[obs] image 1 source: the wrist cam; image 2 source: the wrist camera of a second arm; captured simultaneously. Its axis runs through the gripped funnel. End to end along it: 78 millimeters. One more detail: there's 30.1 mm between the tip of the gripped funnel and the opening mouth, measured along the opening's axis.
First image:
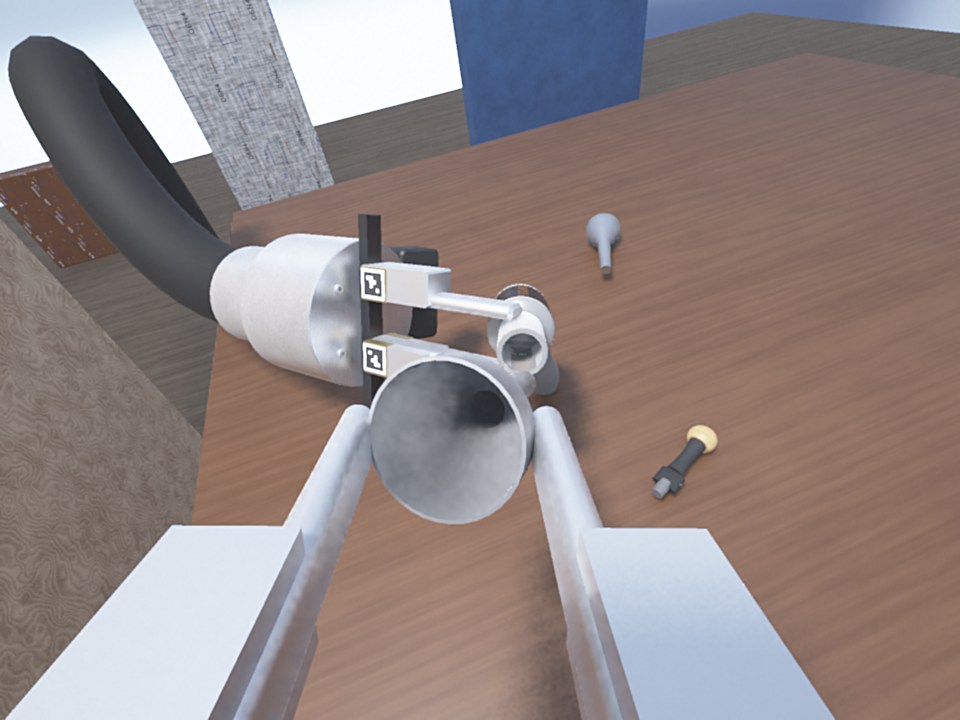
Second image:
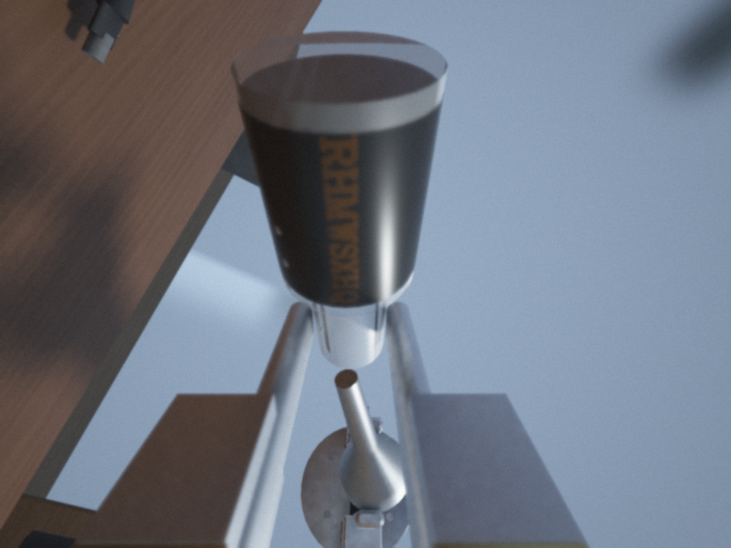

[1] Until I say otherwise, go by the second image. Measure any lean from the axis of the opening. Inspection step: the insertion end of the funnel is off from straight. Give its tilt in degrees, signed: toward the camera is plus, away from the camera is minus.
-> -15°
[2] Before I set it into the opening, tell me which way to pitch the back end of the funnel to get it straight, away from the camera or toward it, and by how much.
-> Away from the camera by 15°
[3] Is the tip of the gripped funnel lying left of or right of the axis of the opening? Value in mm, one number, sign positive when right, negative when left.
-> -3
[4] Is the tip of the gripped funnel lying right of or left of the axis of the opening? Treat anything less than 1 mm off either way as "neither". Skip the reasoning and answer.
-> Left
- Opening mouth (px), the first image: (522, 352)
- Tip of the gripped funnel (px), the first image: (522, 383)
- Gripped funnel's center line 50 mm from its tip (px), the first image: (482, 412)
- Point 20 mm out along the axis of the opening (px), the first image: (522, 367)
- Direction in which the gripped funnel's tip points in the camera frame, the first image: [0.31, -0.09, 0.95]
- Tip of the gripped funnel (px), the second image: (346, 378)
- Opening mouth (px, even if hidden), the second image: (351, 339)
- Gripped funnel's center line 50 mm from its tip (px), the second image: (366, 445)
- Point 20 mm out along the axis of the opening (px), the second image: (352, 366)
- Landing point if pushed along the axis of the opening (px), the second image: (343, 339)
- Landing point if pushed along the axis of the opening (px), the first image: (521, 358)
